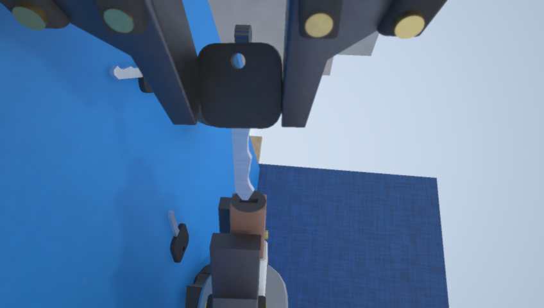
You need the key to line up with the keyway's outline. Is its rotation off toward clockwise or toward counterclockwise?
It's off toward clockwise.
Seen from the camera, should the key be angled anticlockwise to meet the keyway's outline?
Yes
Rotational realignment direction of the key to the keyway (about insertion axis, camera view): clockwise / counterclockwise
counterclockwise
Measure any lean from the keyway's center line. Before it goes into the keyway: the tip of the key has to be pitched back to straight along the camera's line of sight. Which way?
Away from the lens
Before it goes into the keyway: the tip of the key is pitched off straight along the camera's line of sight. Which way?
Toward the lens
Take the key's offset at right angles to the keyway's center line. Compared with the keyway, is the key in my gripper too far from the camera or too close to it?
It's too close to the camera.
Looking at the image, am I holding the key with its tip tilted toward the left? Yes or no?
No
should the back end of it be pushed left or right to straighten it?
right
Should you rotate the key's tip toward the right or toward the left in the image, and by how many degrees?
Toward the left, 3°
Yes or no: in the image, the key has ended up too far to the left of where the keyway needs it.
Yes
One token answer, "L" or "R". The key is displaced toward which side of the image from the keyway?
L
